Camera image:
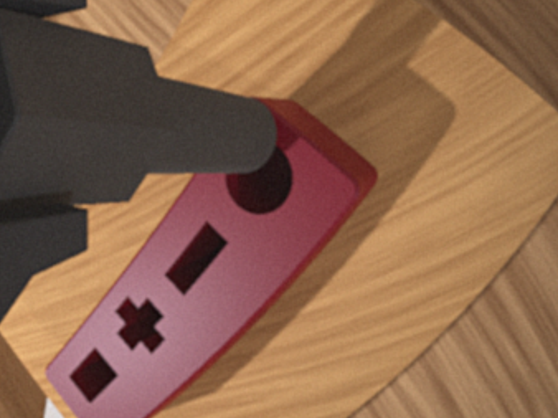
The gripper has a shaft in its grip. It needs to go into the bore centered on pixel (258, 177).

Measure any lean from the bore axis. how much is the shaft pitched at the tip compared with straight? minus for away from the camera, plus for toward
+3°
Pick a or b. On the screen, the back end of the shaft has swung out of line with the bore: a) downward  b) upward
b
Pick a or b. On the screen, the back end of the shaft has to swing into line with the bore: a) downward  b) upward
a
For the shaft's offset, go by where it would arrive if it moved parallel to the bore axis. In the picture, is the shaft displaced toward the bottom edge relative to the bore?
No
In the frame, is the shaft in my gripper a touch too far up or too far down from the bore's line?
up
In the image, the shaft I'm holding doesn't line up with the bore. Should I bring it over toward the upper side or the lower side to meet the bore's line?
lower
